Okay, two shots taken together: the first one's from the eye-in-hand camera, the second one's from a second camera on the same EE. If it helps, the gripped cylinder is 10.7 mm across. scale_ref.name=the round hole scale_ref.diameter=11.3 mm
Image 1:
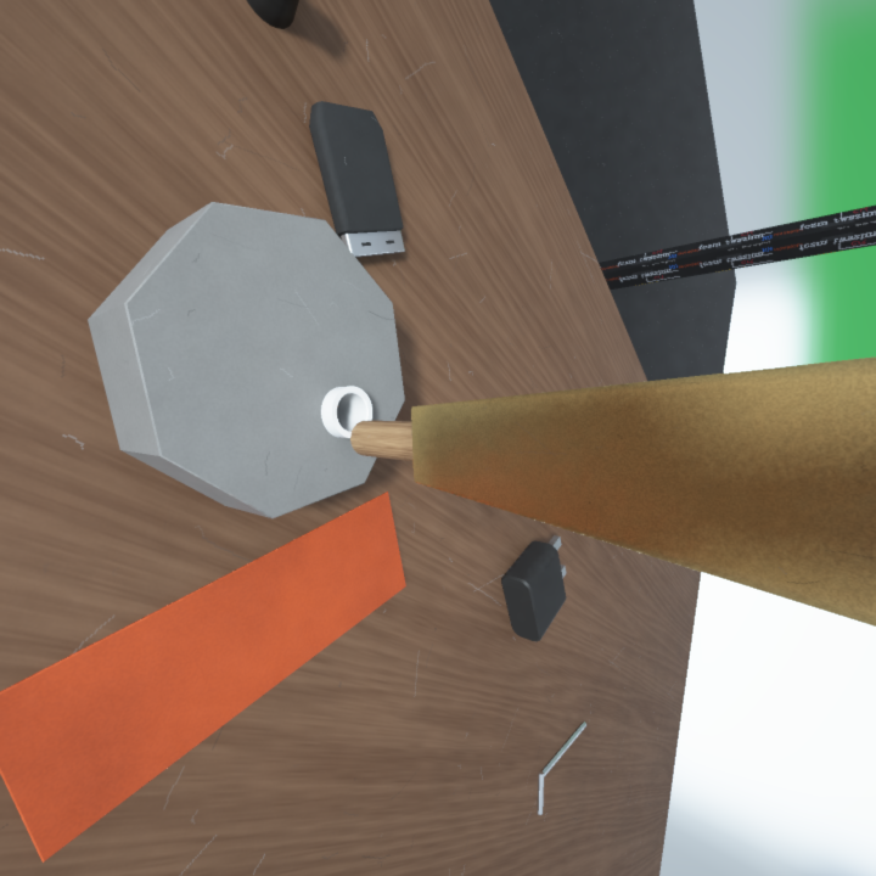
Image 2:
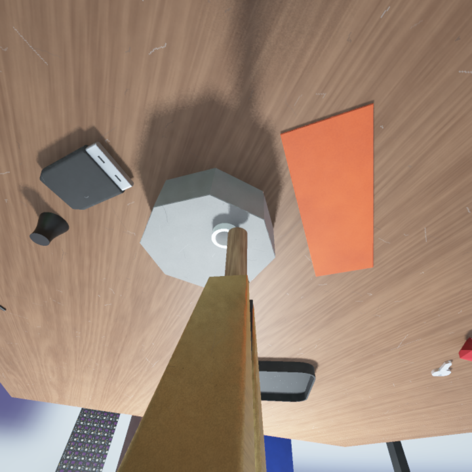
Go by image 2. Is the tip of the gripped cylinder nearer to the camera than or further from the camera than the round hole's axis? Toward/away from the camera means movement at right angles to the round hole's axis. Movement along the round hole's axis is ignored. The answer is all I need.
Nearer
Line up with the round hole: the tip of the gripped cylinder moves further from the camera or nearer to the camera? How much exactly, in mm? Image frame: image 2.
Further, 5.6 mm
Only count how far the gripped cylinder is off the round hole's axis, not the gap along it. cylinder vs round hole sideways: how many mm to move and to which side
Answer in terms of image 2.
6.7 mm, left
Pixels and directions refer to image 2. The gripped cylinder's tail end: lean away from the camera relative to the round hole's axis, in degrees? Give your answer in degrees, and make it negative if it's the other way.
5
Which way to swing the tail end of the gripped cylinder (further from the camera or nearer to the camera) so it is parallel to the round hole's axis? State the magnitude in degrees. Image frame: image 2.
Nearer, 5°
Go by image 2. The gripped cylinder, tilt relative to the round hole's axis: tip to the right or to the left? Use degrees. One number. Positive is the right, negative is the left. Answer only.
-1
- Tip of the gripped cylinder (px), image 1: (365, 437)
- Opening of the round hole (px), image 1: (353, 412)
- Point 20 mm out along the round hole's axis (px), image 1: (402, 412)
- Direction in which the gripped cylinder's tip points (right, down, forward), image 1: [-0.71, -0.05, 0.71]
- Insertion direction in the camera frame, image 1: [-0.77, -0.04, 0.64]
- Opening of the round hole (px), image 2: (225, 238)
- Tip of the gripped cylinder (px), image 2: (237, 233)
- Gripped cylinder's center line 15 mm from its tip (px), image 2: (236, 256)
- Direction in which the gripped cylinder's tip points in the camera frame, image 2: [0.04, -0.76, 0.65]
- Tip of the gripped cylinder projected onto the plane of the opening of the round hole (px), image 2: (237, 233)
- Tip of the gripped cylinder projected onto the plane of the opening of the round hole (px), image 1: (364, 437)
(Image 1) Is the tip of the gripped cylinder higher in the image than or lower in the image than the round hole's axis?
Lower
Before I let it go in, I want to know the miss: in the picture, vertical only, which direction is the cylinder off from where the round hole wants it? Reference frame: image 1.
Down
